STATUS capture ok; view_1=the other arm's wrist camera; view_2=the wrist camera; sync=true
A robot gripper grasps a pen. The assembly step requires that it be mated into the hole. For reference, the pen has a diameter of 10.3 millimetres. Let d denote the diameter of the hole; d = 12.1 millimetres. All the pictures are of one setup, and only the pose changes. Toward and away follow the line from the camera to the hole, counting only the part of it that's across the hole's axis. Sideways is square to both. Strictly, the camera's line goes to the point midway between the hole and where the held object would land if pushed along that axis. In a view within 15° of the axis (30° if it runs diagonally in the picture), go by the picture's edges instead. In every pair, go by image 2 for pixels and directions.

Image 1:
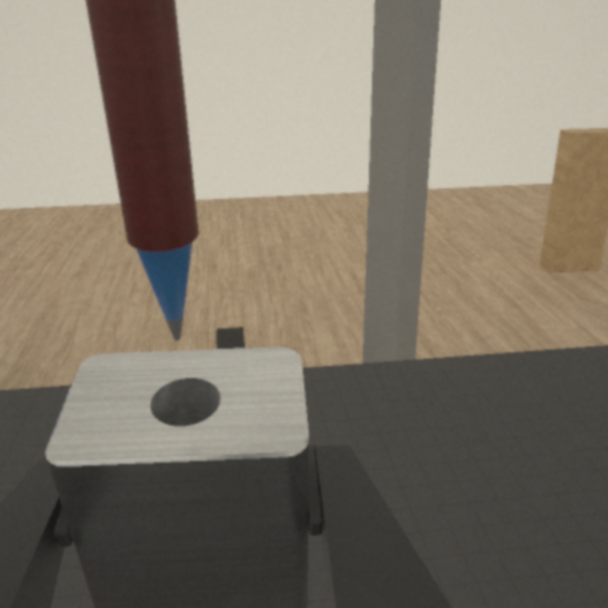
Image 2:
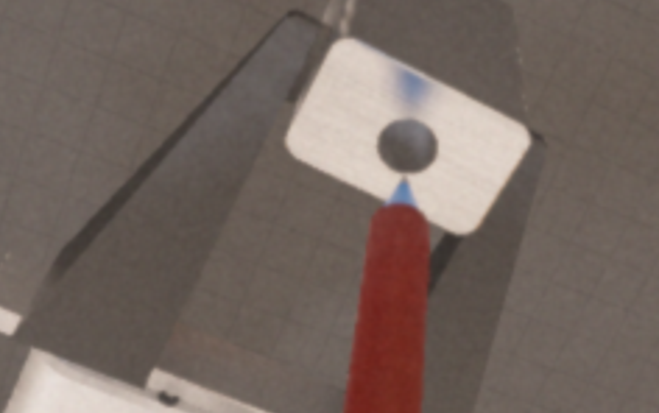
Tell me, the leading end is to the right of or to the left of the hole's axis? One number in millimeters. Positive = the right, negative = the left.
0.0

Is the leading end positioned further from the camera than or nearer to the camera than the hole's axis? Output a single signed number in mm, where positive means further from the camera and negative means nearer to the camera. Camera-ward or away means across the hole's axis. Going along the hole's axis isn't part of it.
0.0

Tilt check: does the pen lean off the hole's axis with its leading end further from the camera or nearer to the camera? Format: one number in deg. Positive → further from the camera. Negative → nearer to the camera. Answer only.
0

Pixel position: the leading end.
(404, 178)

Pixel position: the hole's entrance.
(407, 147)

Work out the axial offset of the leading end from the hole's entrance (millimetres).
13.3 mm

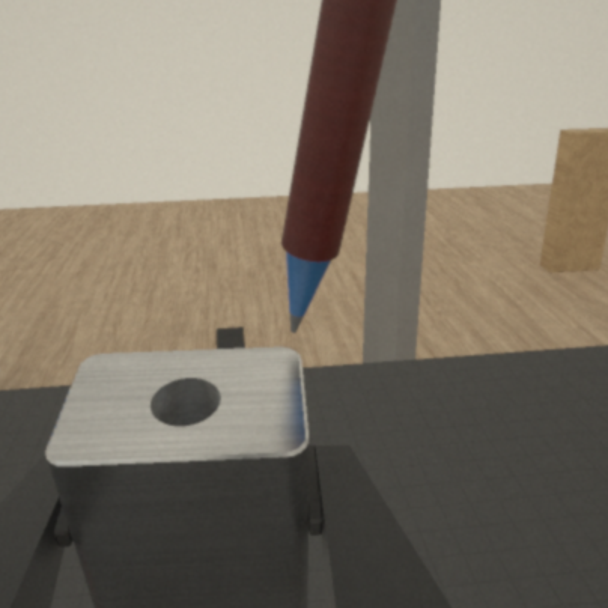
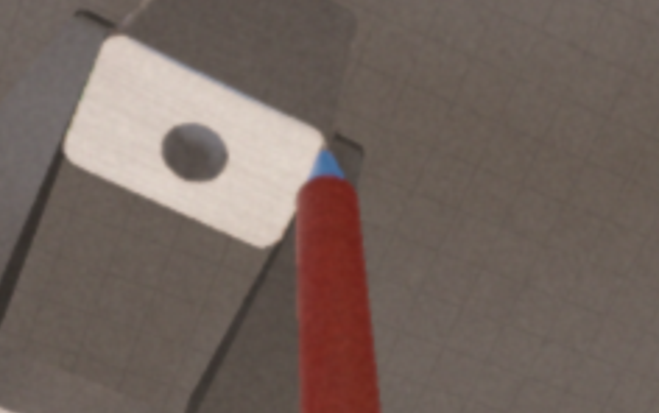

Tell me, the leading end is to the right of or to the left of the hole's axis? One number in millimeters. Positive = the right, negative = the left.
20.3

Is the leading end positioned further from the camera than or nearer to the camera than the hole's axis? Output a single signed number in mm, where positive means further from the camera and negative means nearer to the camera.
-12.6

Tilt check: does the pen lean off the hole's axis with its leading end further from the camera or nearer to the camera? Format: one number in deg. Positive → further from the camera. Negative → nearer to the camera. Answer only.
-2

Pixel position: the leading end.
(323, 145)

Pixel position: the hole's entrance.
(194, 153)

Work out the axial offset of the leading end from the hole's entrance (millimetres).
3.5 mm

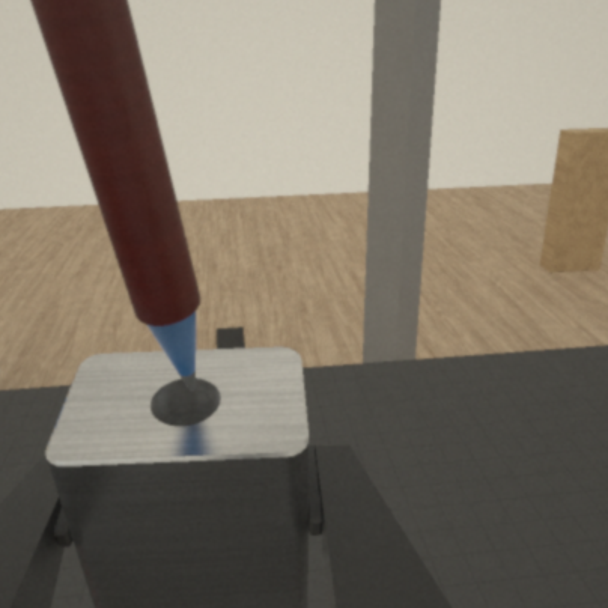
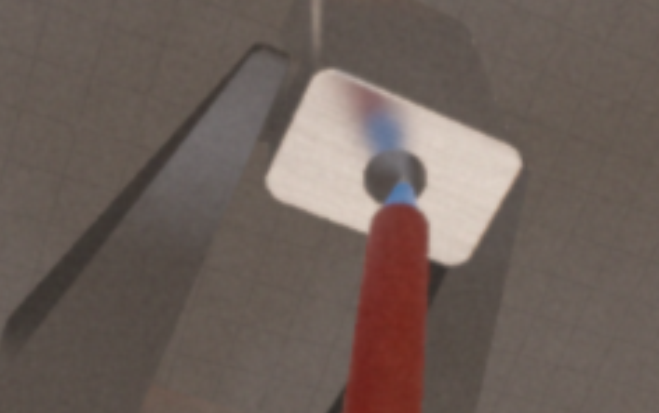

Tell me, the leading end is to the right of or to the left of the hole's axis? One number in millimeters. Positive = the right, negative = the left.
1.7

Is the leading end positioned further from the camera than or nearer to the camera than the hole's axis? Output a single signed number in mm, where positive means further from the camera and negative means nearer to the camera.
-0.5

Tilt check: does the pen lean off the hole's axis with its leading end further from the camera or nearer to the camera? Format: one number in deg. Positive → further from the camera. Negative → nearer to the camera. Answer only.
0

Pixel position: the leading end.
(404, 178)

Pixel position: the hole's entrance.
(395, 178)

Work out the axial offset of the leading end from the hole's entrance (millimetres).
1.4 mm

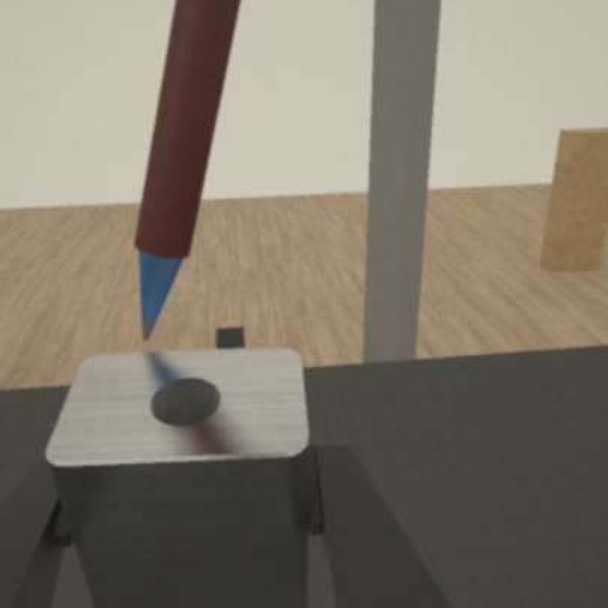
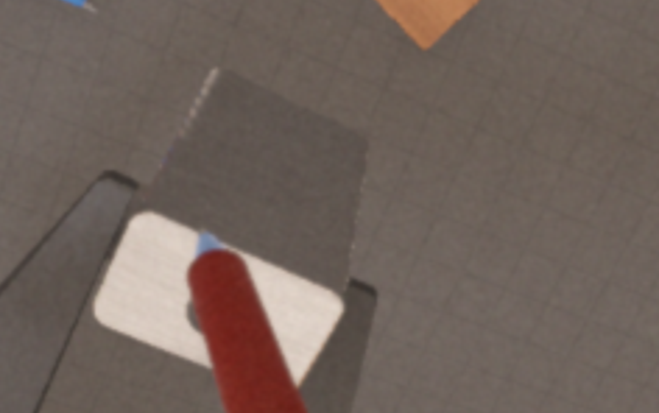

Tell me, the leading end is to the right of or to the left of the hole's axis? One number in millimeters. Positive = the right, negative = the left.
-7.8

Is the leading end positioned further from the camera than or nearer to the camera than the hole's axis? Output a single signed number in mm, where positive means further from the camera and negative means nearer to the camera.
-17.1

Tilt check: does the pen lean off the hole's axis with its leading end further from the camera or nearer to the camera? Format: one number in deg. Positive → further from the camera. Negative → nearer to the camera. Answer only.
11

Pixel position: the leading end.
(202, 230)

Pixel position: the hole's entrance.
(217, 314)

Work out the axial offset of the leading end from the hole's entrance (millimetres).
1.1 mm

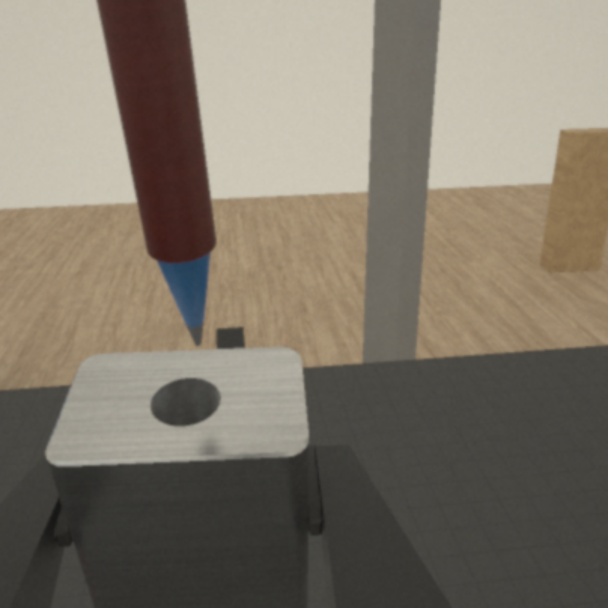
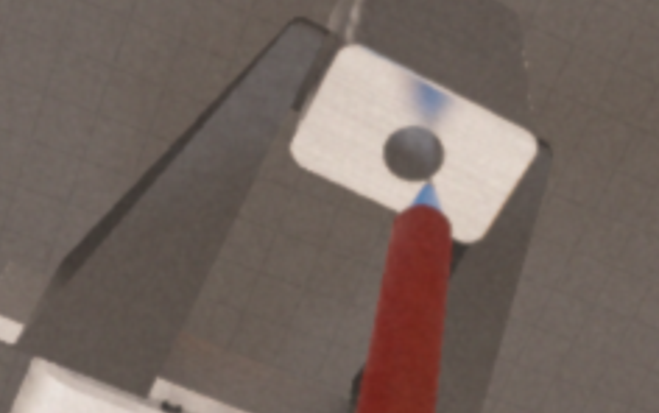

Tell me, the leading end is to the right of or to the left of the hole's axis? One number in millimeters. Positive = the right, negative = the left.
3.4

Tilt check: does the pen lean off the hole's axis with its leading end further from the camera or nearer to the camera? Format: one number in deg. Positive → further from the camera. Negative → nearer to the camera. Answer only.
0

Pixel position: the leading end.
(429, 180)

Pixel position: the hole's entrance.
(413, 154)

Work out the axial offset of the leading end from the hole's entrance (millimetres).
10.9 mm
